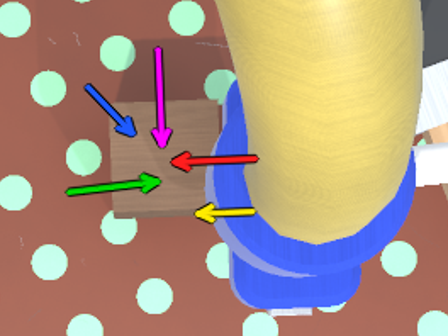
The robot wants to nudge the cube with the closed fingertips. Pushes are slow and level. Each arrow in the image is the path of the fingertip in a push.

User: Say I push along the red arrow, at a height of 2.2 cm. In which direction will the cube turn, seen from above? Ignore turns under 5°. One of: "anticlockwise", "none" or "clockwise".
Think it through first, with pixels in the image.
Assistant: The push goes from [255, 158] to [174, 162].
In the image, it goes mostly left.
The center of mass is at [163, 161].
The push's line passes through the center of mass.
Pushing left, through the center of mass, slides it with almost no turn.
Answer: none
